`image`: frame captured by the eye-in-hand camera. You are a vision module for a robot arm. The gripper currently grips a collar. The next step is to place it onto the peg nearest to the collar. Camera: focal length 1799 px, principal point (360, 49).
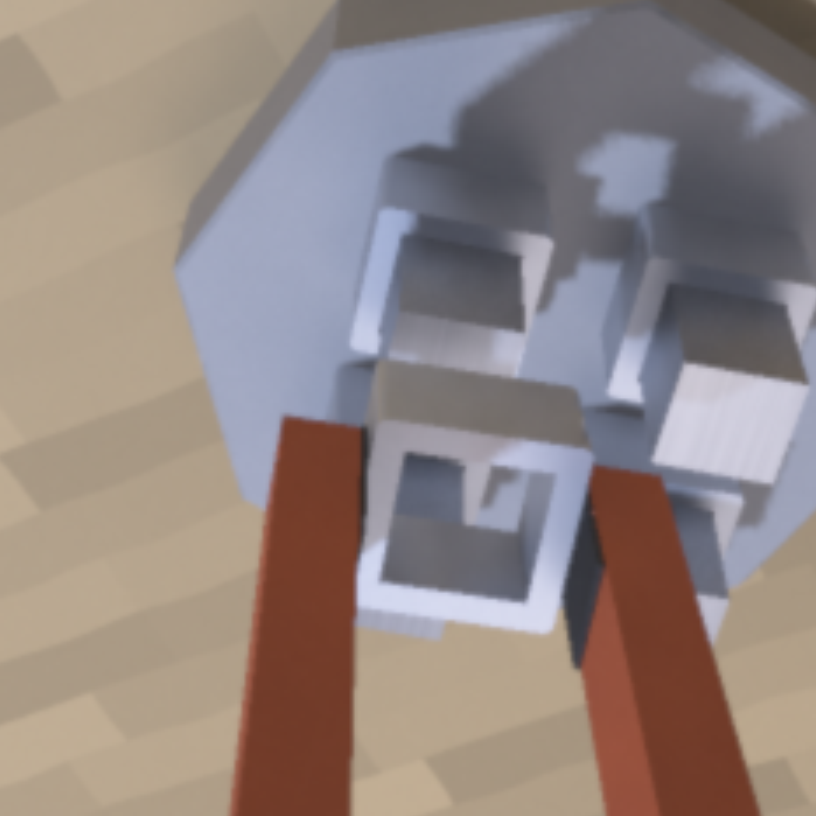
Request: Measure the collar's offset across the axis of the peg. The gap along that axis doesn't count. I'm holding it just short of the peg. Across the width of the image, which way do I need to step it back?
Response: To the left.
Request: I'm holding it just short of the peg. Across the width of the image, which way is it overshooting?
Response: To the right.
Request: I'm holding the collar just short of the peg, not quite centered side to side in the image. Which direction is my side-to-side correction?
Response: Leftward.
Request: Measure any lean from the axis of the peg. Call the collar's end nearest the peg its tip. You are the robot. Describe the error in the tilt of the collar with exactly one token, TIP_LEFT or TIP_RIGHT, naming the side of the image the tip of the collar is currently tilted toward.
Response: TIP_LEFT
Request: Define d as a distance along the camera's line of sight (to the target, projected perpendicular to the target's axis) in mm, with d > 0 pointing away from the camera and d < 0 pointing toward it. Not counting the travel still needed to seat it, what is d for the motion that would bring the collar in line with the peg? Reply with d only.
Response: 2
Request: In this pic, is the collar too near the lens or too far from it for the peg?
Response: Too near
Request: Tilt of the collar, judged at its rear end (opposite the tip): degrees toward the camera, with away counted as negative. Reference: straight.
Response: 8°
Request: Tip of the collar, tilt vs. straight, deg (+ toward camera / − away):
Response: -8°
